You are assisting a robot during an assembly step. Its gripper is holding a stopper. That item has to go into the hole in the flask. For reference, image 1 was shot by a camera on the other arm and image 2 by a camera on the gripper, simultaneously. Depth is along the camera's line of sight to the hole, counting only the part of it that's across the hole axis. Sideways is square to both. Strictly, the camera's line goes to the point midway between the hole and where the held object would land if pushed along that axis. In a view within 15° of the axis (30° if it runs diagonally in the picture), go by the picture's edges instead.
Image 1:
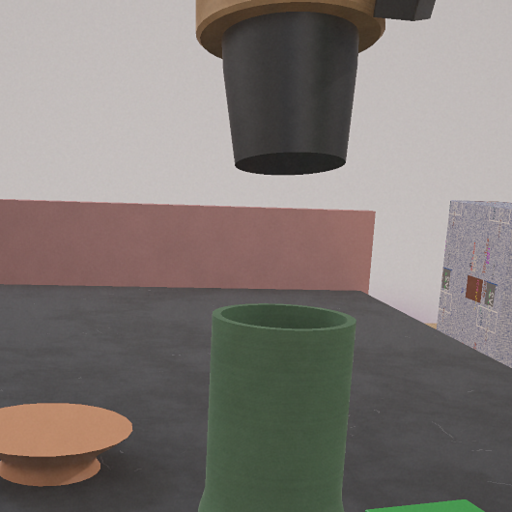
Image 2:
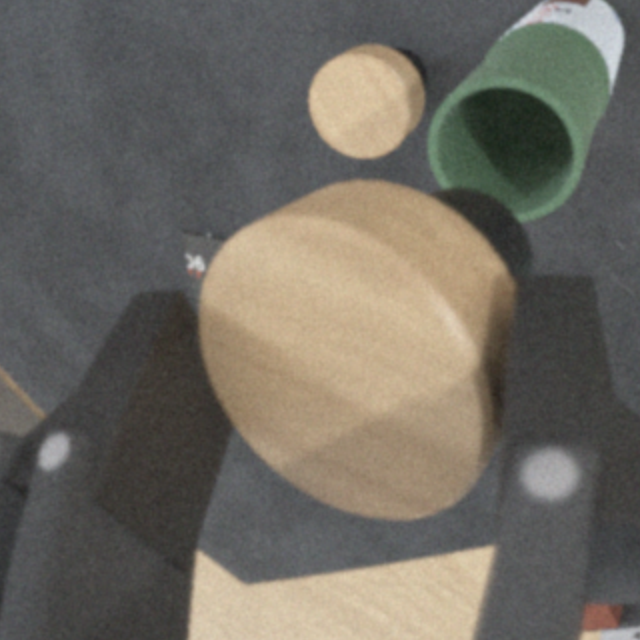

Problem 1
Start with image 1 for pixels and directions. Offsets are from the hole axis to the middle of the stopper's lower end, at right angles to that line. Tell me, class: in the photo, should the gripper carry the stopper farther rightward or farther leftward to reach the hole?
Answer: It should carry it farther rightward.
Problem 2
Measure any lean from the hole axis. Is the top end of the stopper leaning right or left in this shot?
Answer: Left.
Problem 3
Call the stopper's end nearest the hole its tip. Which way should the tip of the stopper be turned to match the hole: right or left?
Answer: Left
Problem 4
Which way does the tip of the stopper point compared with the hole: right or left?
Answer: Right
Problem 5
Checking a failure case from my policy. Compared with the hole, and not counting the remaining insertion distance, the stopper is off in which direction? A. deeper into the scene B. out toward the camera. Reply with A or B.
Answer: B
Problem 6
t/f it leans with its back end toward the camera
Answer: false
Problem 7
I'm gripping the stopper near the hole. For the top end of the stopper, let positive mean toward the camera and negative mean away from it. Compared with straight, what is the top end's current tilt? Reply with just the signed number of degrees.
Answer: -12
